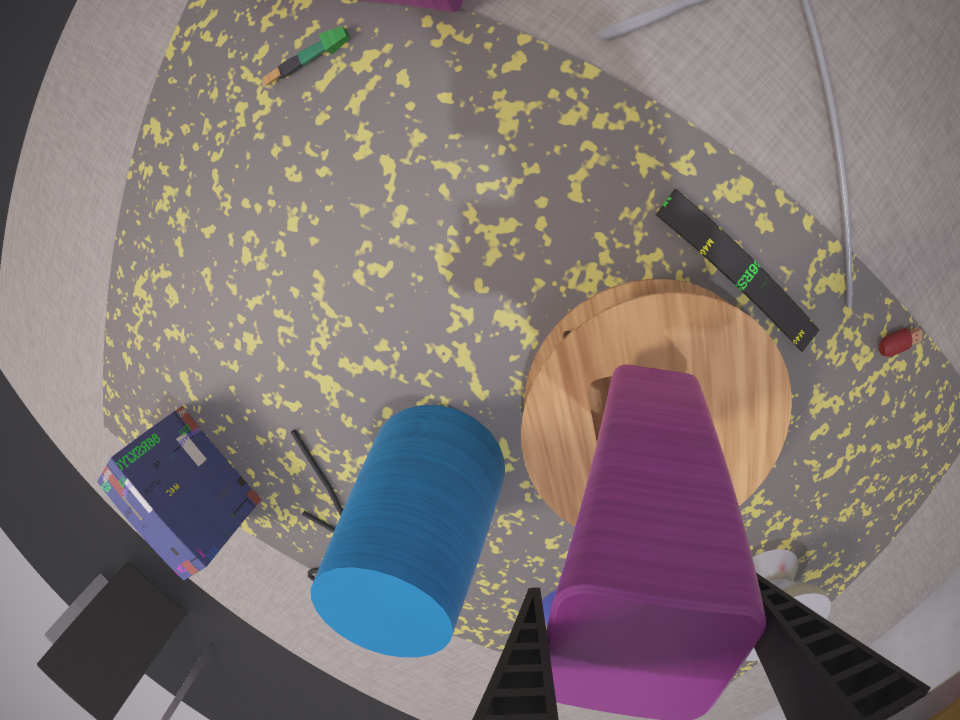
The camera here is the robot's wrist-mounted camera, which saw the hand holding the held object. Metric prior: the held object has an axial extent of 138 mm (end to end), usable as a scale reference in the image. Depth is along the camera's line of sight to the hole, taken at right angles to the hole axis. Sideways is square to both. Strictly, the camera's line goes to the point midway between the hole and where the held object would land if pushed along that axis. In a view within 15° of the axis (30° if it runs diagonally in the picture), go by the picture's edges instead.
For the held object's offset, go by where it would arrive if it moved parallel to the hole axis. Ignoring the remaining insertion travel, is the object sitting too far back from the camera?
No.

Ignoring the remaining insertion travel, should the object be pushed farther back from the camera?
Yes.

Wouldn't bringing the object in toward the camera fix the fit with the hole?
No

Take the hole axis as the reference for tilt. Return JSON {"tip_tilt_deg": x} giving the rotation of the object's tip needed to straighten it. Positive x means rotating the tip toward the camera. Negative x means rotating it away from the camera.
{"tip_tilt_deg": 9}

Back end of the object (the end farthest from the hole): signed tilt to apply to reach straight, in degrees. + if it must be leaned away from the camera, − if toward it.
9°

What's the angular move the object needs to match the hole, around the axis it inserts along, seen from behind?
17 degrees counterclockwise

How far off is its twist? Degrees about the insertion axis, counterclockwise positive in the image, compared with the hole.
-17

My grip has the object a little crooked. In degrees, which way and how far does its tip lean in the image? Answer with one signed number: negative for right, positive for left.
-9°

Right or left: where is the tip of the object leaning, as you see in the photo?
right

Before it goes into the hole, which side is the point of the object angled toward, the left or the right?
It's angled toward the right.

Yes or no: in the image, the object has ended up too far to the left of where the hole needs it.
No

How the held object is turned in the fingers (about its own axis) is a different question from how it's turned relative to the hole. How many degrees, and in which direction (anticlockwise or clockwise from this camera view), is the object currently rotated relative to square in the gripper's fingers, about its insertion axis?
5°, clockwise

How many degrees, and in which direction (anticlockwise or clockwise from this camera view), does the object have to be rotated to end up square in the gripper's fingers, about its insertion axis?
5°, anticlockwise
